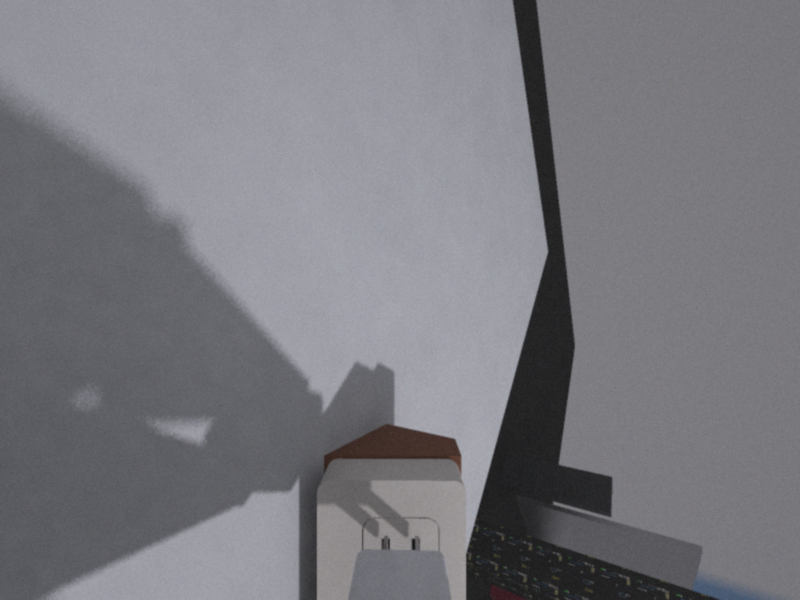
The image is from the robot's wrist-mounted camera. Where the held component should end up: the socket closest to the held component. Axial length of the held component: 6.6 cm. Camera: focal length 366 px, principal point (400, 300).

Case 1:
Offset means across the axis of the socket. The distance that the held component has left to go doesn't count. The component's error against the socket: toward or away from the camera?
Toward
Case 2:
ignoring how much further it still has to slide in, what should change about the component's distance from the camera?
make it farther
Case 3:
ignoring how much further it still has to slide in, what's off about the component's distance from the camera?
it's too close
